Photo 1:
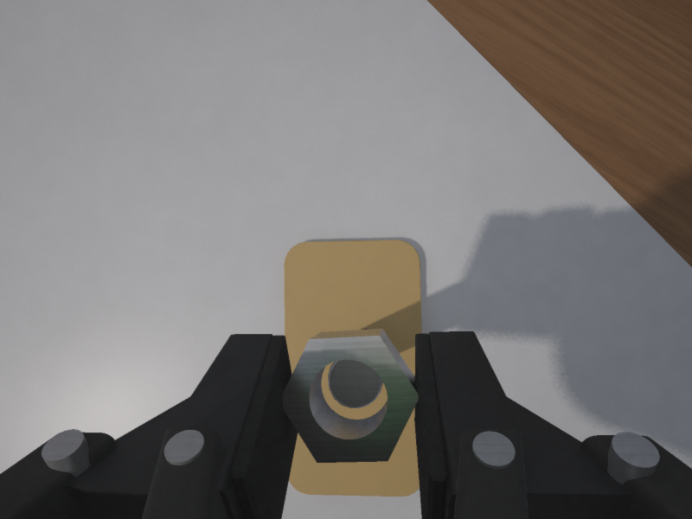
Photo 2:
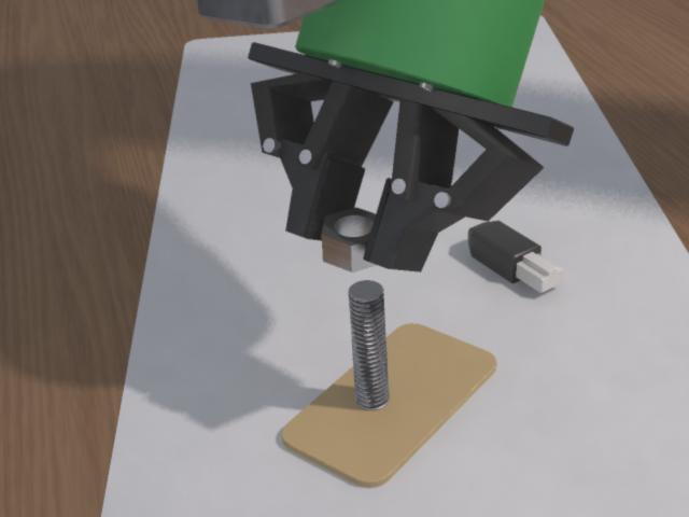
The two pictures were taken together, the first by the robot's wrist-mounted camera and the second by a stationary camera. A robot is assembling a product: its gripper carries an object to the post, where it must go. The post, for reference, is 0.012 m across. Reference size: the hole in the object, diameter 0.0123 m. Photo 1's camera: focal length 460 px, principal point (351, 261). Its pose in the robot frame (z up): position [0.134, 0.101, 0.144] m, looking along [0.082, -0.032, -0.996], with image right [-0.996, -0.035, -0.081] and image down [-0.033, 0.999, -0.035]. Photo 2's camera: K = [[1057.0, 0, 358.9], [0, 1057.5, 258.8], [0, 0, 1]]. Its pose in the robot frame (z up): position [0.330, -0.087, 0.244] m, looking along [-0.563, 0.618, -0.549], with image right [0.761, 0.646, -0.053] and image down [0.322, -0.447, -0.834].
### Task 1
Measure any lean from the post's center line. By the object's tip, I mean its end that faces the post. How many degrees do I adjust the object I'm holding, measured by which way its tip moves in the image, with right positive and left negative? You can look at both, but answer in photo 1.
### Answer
-2°
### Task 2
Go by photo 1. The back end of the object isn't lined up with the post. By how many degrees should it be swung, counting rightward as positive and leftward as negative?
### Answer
+2°
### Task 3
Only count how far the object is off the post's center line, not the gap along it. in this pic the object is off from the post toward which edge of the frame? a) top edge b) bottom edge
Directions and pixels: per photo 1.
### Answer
a
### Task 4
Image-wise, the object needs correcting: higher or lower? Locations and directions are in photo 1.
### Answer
Lower
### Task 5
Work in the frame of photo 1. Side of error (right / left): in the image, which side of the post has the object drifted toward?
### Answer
Right
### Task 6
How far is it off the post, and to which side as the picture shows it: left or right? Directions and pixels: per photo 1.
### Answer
1.3 mm to the right
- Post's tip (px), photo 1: (354, 381)
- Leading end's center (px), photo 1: (355, 384)
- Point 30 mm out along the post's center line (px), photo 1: (339, 427)
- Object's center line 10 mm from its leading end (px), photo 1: (348, 399)
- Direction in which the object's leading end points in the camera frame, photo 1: [0.12, 0.04, 0.99]
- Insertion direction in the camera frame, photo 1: [0.08, 0.03, 1.00]
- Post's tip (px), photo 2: (365, 289)
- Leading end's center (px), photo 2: (354, 253)
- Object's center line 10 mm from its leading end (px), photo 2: (354, 226)
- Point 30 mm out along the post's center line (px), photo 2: (361, 210)
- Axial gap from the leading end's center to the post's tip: 1.53 cm
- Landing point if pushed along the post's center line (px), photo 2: (357, 292)
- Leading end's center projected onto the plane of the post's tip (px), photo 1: (360, 367)
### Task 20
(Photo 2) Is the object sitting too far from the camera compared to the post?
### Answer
No
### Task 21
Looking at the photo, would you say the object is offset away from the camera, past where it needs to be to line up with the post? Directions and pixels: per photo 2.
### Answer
No
